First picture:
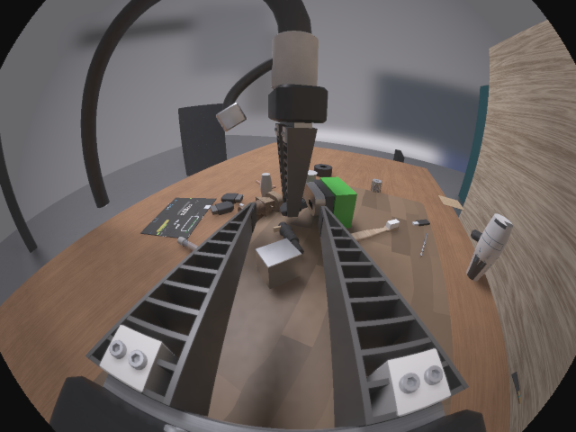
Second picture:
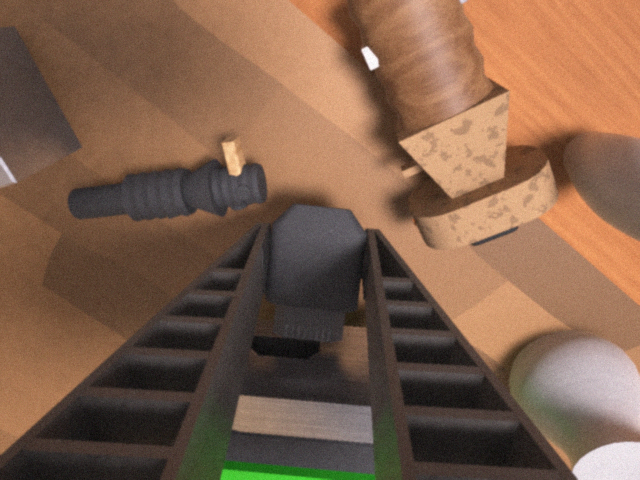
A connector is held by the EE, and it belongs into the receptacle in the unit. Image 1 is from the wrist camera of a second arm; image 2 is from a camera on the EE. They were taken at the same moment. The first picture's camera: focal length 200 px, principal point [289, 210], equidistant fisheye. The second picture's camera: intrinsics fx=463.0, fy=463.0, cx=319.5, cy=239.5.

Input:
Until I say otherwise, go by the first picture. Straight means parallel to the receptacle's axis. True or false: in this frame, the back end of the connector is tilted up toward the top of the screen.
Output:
False

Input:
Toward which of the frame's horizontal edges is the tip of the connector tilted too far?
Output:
Toward the top edge

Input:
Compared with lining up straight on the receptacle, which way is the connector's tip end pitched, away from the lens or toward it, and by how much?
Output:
Toward the lens, 13°

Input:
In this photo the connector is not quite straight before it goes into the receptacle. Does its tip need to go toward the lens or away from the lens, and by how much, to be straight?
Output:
Away from the lens, 13°

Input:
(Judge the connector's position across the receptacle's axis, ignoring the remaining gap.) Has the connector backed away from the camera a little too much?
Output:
Yes

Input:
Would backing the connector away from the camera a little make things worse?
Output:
Yes

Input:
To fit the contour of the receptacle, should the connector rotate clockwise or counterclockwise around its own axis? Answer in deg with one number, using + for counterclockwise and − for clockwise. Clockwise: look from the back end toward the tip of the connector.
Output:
-2

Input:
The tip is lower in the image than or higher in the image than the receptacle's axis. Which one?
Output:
higher

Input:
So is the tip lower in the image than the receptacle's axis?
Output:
no
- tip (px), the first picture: [305, 201]
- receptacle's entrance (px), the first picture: [310, 204]
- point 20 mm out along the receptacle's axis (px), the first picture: [296, 205]
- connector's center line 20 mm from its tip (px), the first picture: [292, 206]
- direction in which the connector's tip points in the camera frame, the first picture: [0.93, -0.37, -0.06]
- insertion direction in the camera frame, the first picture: [0.98, -0.08, 0.17]
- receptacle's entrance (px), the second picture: [284, 347]
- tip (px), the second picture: [307, 335]
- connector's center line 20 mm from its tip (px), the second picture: [315, 268]
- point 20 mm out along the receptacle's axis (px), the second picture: [284, 291]
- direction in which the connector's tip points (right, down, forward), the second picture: [-0.11, 0.99, 0.11]
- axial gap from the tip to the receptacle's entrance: 5.7 mm
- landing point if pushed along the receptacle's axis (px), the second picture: [307, 351]
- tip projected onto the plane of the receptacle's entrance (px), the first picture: [309, 201]

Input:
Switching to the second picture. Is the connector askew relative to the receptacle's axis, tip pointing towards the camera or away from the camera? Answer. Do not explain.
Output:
towards
